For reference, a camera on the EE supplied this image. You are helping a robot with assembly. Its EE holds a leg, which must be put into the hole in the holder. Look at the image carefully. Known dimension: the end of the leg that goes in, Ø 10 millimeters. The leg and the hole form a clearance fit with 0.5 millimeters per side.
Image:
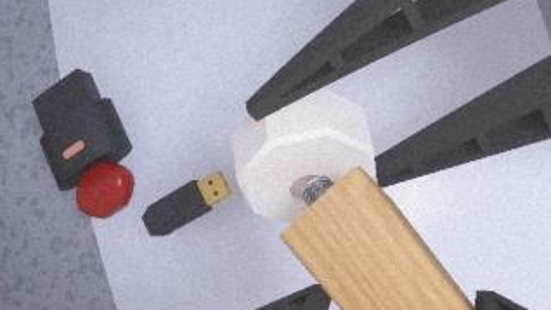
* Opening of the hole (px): (308, 187)
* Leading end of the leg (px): (315, 188)
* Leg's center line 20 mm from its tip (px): (354, 237)
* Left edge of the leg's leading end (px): (301, 196)
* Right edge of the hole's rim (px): (327, 183)
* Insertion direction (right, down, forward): [-0.27, -0.78, 0.56]
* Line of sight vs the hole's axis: 51 degrees
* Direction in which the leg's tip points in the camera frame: [-0.60, -0.67, 0.44]
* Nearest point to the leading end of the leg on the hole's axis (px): (309, 192)
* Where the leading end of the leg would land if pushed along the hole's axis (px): (314, 183)
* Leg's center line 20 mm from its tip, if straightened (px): (328, 246)

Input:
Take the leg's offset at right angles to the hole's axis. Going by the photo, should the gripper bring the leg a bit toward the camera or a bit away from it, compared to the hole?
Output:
A bit away from the camera, 1 mm.

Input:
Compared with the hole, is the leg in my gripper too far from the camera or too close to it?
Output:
It's too close to the camera.

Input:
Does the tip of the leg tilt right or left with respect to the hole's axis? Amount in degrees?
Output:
22 degrees left

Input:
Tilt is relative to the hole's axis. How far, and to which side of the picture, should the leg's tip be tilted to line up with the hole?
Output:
22° to the right
